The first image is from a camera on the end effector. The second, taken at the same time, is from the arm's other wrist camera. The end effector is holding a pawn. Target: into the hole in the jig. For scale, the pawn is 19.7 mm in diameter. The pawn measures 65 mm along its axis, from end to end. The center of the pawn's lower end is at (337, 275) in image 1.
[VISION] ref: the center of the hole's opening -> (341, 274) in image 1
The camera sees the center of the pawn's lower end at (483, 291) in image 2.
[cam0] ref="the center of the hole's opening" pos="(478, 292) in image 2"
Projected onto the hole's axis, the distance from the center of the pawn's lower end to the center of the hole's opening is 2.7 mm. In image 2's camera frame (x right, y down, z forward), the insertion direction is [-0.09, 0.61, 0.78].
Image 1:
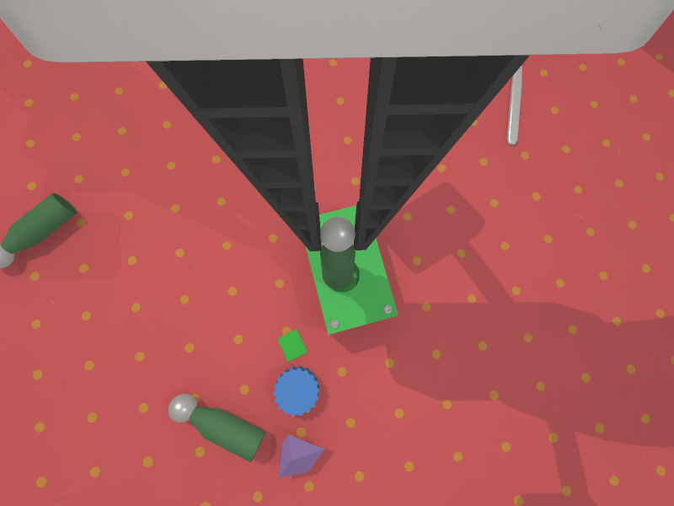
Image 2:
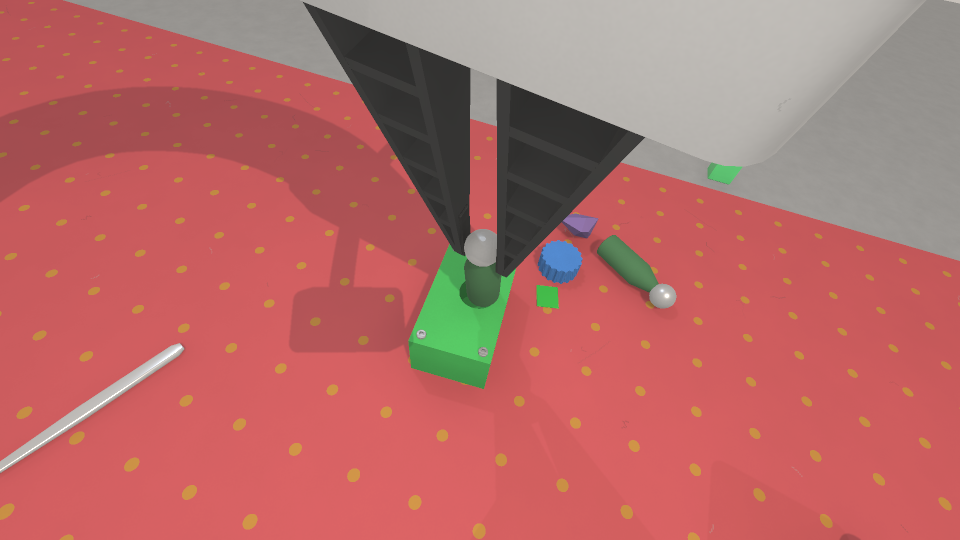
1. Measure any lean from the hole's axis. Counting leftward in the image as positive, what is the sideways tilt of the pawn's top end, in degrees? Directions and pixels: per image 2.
4°

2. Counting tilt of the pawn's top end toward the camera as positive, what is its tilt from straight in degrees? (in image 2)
14°

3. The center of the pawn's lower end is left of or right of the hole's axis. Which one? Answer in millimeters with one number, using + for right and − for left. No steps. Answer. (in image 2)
3
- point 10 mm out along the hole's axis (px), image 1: (342, 272)
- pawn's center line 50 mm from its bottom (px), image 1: (337, 240)
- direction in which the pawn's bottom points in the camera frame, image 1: [0.00, 0.42, 0.91]
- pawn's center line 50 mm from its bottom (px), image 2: (483, 254)
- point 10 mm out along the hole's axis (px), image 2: (479, 282)
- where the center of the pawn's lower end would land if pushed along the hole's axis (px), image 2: (482, 294)
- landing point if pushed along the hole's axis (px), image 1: (337, 275)

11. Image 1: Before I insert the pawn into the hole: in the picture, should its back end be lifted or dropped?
Dropped

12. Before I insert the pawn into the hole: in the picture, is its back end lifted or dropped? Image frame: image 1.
Lifted

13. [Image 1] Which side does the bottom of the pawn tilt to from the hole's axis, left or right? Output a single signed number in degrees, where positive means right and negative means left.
2
